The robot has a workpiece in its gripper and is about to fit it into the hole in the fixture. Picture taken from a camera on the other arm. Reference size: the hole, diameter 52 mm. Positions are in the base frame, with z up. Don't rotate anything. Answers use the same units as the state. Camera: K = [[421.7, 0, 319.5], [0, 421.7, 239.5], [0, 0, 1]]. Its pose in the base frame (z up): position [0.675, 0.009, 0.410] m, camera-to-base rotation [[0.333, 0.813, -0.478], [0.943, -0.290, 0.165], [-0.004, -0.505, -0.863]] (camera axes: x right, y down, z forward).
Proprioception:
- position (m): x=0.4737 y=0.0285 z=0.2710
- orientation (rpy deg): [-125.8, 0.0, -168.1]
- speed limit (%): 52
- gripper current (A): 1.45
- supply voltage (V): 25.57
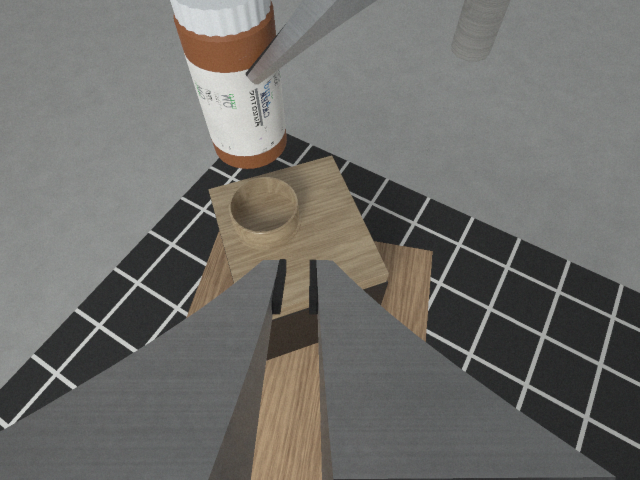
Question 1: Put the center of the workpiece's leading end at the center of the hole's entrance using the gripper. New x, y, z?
x=0.4765 y=0.0280 z=0.2049
